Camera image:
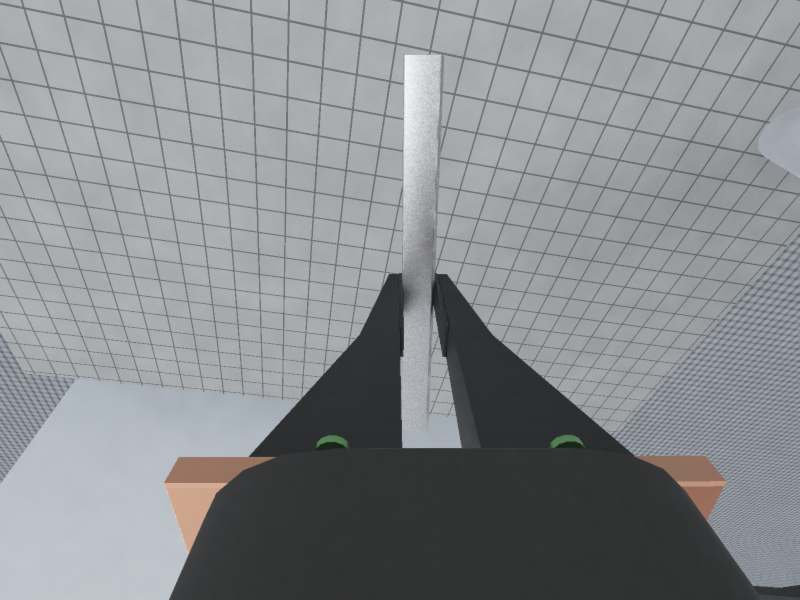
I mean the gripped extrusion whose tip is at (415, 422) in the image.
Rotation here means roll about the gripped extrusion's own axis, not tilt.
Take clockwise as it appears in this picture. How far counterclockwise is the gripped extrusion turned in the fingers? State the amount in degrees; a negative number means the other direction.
-9

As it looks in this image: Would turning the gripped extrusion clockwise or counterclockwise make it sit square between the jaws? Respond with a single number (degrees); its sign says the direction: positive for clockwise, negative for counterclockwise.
-9

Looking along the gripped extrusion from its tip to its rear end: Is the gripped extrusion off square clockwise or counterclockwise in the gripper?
Counterclockwise
